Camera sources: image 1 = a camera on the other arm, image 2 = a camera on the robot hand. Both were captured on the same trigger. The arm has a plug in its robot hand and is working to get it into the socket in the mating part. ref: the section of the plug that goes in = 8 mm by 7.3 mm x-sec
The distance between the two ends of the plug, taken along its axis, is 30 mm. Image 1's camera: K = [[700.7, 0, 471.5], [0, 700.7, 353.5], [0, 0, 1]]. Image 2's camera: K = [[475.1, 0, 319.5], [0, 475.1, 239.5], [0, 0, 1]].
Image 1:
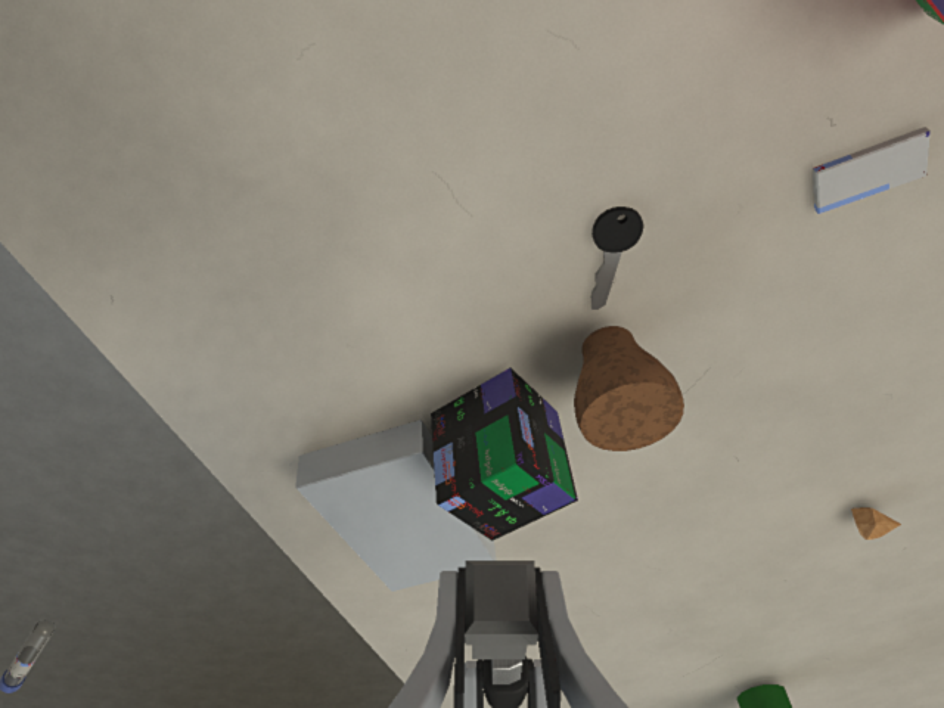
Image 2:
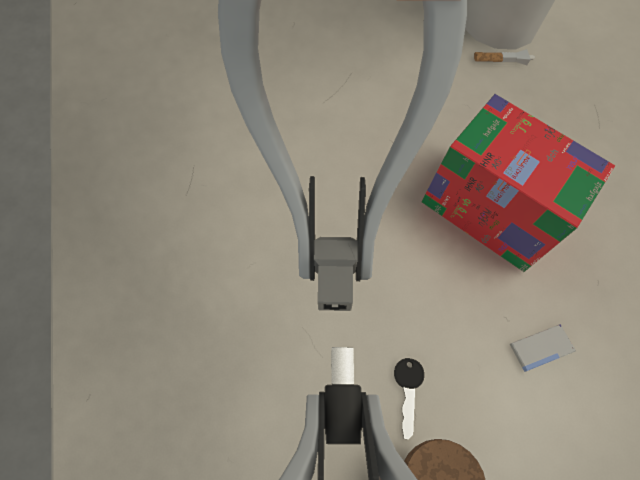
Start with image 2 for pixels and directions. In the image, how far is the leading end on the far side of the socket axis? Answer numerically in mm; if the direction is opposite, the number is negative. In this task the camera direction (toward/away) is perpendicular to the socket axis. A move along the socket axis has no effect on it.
-0.2
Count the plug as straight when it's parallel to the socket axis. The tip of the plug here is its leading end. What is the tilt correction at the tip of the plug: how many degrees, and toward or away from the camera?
2° toward the camera
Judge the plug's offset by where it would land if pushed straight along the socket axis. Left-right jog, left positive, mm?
2.6 mm
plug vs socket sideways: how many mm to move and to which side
2.6 mm, left
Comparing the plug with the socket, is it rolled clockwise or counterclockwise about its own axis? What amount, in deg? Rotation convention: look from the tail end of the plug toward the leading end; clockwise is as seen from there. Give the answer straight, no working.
0 degrees
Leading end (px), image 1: (506, 652)
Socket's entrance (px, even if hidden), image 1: (497, 631)
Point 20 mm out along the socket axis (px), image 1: (495, 658)
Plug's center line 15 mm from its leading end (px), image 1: (505, 672)
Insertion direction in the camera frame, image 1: [0.00, -0.64, -0.77]
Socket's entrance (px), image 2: (334, 307)
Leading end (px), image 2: (342, 348)
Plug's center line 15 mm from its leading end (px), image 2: (342, 395)
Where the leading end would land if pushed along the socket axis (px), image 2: (342, 307)
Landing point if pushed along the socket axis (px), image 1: (509, 632)
